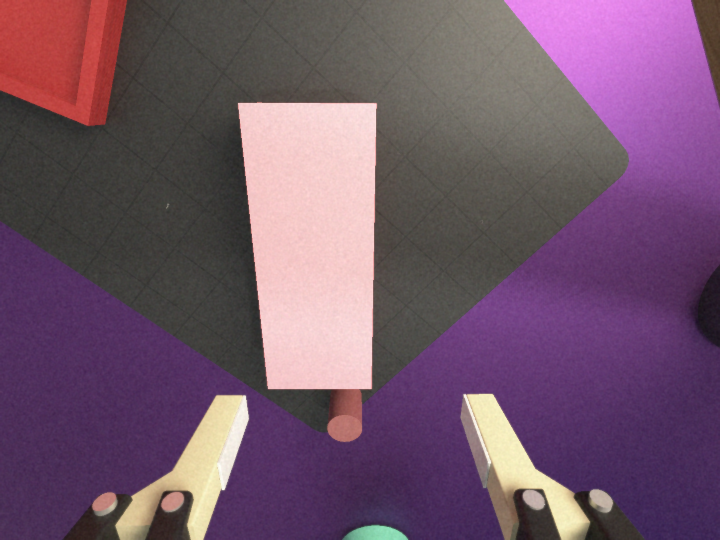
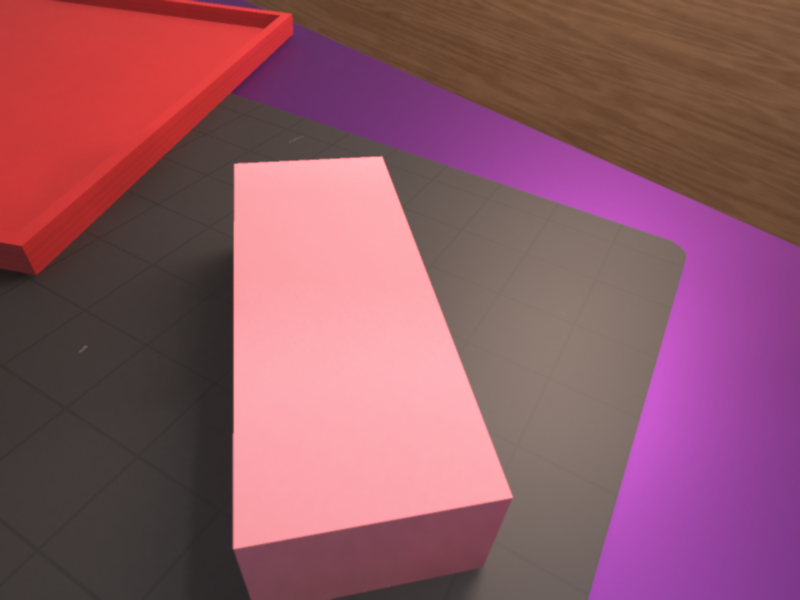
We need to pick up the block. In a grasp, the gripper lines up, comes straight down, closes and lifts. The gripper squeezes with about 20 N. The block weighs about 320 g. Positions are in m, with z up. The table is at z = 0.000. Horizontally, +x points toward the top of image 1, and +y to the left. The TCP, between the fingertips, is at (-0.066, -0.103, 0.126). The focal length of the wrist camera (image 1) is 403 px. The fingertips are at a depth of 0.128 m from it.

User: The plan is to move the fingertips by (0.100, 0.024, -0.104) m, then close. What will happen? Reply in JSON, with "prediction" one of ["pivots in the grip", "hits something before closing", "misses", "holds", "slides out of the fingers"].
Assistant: {"prediction": "misses"}

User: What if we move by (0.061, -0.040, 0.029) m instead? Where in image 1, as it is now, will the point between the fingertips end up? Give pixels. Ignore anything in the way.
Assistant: (557, 261)

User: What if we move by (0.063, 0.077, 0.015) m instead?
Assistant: (6, 229)
